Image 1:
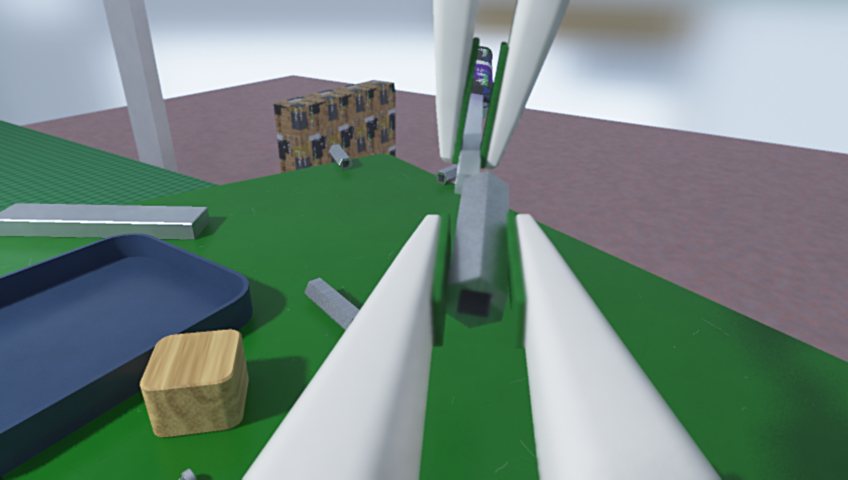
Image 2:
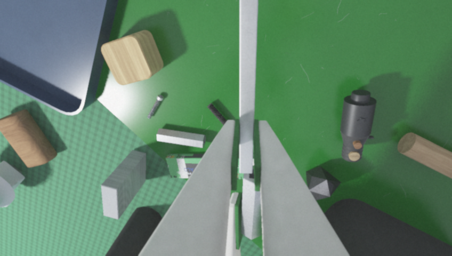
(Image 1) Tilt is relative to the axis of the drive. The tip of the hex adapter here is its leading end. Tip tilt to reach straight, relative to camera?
3° away from the camera.
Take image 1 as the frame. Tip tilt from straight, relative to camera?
3° toward the camera.
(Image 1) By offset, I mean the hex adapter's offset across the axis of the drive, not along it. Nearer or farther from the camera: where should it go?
nearer
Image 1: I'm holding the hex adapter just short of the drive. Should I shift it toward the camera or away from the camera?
I should shift it toward the camera.
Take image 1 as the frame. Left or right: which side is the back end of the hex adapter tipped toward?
Left
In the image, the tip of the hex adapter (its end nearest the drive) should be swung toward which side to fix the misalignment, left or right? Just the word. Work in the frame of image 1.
left
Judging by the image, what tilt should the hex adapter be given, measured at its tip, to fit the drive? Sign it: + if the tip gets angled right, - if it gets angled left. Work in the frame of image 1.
-2°
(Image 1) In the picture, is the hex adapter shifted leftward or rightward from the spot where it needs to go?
It's shifted rightward.
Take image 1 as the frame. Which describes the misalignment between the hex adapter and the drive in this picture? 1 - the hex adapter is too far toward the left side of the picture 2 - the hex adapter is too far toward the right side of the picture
2
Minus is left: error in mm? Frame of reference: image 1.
5.0 mm
